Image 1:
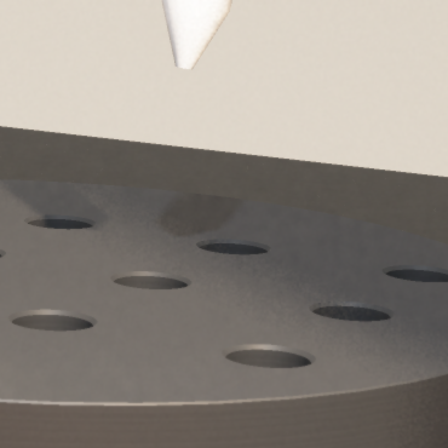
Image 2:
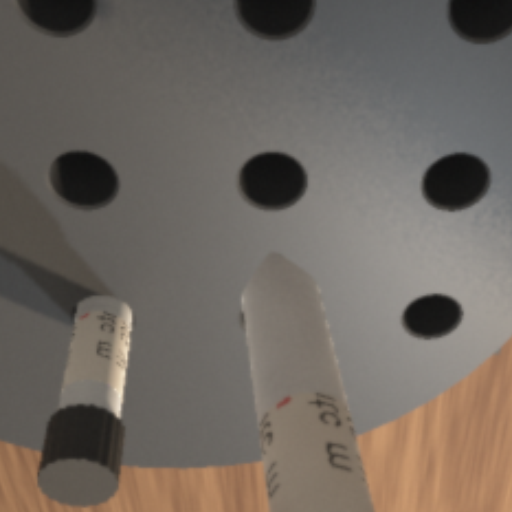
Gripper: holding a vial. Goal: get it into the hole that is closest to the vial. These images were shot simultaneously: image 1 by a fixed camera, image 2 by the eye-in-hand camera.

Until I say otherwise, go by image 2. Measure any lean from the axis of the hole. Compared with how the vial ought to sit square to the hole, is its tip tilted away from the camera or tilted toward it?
Away from the camera
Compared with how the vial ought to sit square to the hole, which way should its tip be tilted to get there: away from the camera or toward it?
Toward it
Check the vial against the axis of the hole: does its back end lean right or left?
right
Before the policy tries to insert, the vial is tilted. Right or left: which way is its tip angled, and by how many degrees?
Left, 5 degrees
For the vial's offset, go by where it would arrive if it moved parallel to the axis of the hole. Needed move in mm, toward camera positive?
-10.5 mm
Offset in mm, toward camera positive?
10.5 mm
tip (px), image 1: (183, 67)
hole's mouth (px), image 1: (151, 280)
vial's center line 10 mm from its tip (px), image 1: (193, 13)
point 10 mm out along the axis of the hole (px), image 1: (154, 227)
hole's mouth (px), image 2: (272, 181)
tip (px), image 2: (273, 259)
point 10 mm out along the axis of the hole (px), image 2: (273, 210)
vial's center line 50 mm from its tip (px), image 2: (312, 466)
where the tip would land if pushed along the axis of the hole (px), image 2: (269, 139)
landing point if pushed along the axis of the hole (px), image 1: (171, 270)
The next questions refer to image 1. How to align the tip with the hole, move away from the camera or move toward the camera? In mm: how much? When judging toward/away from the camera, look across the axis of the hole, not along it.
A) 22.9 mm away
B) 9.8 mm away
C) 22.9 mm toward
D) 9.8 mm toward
D
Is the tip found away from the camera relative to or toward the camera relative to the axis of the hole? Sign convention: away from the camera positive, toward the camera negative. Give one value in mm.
9.8
